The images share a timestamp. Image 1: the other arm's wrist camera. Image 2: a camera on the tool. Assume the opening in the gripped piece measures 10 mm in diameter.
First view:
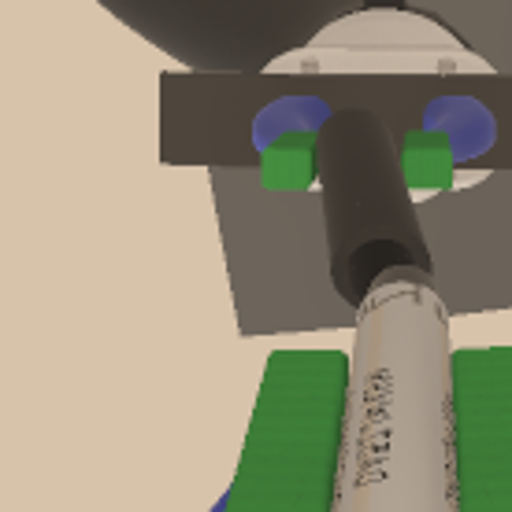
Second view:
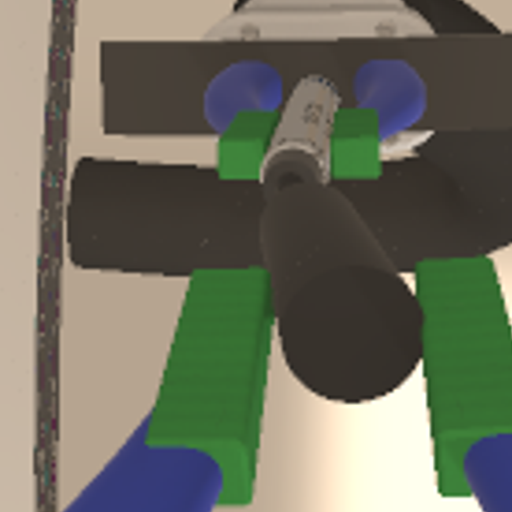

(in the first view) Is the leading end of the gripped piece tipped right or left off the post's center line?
Right

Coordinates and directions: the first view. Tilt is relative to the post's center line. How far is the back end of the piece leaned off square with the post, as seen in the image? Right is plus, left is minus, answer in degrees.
-7°

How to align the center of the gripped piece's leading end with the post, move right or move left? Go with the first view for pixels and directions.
Right

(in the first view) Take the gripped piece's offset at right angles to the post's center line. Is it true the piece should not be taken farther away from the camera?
Yes

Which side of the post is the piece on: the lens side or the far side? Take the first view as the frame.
the far side

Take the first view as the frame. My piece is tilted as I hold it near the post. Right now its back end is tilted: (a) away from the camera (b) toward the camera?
b

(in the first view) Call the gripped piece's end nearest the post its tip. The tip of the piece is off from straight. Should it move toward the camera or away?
toward
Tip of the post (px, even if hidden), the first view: (404, 281)
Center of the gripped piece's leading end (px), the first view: (381, 271)
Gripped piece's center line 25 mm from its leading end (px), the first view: (367, 205)
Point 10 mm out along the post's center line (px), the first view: (405, 253)
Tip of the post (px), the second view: (288, 195)
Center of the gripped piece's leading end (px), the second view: (309, 229)
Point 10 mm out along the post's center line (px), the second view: (284, 210)
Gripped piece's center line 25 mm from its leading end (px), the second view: (325, 268)
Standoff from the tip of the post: 10.3 mm
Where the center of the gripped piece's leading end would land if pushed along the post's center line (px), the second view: (312, 212)
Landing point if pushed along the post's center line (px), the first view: (379, 300)
